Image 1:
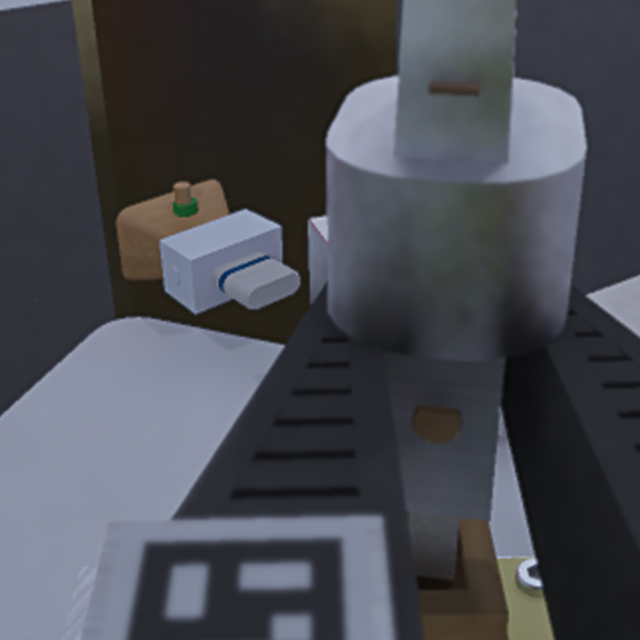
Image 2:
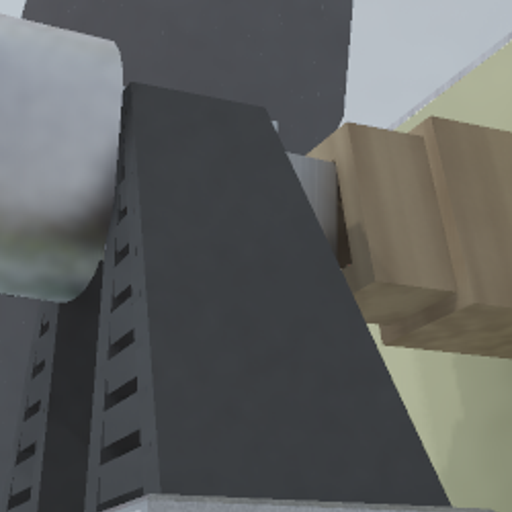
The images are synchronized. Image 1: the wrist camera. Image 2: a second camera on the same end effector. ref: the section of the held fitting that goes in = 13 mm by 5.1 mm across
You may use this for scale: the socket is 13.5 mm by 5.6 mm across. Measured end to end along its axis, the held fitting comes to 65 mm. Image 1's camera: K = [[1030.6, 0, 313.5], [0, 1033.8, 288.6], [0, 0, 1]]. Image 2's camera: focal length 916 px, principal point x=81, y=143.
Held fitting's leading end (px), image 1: x=434, y=538
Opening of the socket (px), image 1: x=434, y=543
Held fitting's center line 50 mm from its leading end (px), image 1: x=458, y=107
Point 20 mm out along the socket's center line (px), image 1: x=441, y=397
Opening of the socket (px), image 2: x=329, y=219
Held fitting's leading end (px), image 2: x=325, y=217
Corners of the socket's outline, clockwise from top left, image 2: x=309, y=180, x=333, y=161, x=350, y=261, x=324, y=277
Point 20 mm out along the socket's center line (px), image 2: x=184, y=196
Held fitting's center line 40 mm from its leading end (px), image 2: x=20, y=157
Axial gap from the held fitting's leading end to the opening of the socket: 0.5 mm
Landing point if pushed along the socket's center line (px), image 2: x=329, y=218
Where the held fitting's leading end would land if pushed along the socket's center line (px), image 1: x=434, y=542

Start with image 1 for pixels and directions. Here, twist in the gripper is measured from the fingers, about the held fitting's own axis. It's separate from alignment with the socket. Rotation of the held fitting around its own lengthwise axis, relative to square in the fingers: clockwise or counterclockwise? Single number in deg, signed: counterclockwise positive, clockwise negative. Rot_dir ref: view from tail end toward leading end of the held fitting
-11

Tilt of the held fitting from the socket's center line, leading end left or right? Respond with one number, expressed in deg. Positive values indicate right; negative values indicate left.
-1

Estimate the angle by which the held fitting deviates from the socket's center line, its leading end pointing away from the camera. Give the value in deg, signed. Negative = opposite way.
-2

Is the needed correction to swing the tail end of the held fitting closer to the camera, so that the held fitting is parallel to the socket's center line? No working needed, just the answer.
Yes

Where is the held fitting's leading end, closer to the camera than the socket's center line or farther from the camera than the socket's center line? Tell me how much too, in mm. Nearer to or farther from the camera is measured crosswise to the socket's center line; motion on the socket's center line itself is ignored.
Farther, 0.1 mm

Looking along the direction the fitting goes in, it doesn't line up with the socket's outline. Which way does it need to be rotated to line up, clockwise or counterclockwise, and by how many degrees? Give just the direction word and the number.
counterclockwise 11

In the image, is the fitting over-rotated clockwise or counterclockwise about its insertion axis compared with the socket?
clockwise
